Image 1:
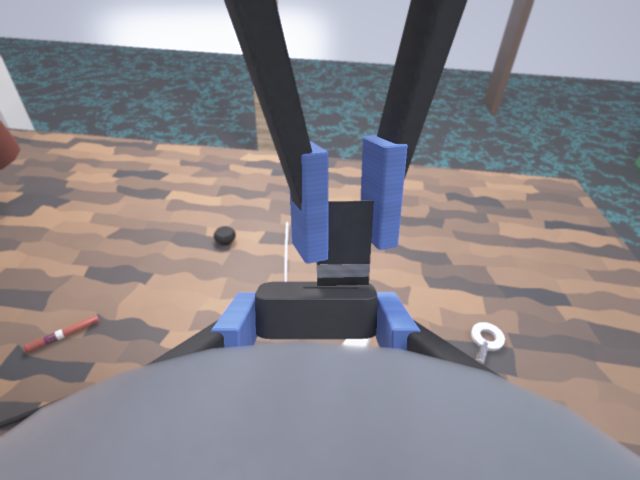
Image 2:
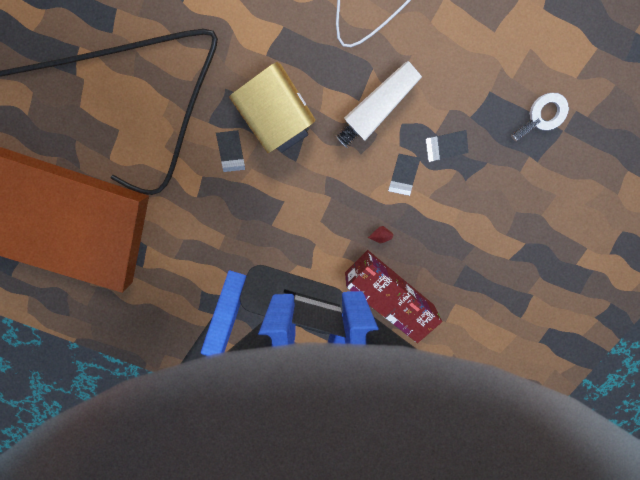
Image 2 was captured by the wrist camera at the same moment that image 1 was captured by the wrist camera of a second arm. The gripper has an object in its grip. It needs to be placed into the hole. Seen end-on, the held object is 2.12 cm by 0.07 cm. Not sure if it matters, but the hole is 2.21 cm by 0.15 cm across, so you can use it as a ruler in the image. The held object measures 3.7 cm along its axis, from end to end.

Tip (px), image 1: (342, 285)
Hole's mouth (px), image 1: (330, 287)
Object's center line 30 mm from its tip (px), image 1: (344, 217)
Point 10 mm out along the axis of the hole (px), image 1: (330, 263)
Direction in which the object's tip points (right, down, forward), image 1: [0.01, 0.90, 0.44]
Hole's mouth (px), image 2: (306, 297)
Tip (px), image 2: (317, 299)
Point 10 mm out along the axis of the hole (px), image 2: (308, 298)
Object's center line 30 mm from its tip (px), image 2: (318, 323)
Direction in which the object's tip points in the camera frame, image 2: [-0.01, -0.15, 0.99]
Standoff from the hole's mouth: 0.7 mm
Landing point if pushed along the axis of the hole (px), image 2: (317, 299)
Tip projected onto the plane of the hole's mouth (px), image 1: (342, 286)

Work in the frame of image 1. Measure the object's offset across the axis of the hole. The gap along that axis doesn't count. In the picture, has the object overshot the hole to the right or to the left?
It has overshot to the right.

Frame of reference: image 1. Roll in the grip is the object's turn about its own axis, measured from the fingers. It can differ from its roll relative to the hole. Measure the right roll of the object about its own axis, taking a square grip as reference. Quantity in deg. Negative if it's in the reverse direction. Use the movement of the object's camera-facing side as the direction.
-18

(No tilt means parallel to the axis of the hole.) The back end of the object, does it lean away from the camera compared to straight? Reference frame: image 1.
No

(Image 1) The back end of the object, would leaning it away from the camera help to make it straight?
Yes

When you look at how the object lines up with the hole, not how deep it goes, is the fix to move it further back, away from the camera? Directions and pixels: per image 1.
No

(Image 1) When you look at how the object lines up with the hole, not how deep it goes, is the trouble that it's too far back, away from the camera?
Yes
